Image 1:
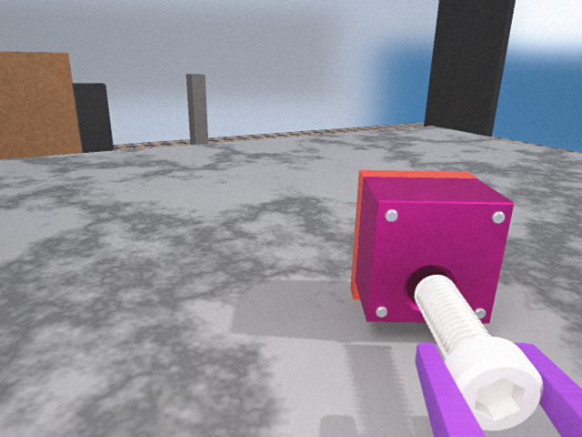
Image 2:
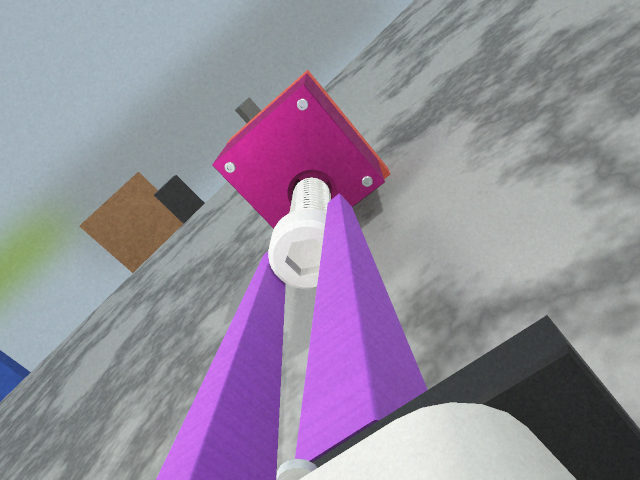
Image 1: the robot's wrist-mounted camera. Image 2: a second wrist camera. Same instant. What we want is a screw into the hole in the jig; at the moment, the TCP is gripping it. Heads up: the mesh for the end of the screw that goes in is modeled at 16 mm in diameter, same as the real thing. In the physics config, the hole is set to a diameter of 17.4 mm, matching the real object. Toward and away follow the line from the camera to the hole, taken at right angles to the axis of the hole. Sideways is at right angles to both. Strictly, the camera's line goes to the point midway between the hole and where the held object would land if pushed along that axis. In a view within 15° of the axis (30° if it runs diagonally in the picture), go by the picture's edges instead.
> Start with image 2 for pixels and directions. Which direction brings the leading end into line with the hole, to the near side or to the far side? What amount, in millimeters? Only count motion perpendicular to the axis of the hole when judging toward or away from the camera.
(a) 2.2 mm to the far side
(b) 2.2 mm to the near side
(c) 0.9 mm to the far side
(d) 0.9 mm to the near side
c
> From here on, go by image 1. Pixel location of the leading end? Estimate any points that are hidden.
[434, 292]
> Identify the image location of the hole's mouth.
[429, 289]
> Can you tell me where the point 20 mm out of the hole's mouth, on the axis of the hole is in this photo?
[446, 317]
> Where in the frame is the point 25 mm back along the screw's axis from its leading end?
[457, 329]
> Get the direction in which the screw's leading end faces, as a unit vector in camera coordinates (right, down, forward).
[0.00, -0.35, 0.94]
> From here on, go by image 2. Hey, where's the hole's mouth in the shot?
[312, 193]
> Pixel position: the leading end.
[311, 194]
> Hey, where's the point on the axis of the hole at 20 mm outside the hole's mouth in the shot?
[311, 211]
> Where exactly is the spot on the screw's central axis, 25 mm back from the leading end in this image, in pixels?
[310, 218]
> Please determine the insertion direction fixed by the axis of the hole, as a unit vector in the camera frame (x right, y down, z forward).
[0.00, -0.41, 0.91]
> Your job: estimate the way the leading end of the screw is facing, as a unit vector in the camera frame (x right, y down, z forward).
[0.00, -0.41, 0.91]
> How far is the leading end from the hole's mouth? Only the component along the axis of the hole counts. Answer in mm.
3.8 mm
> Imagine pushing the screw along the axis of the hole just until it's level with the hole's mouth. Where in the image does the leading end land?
[312, 191]
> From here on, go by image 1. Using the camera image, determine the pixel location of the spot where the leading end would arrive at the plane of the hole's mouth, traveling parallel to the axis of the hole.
[431, 287]
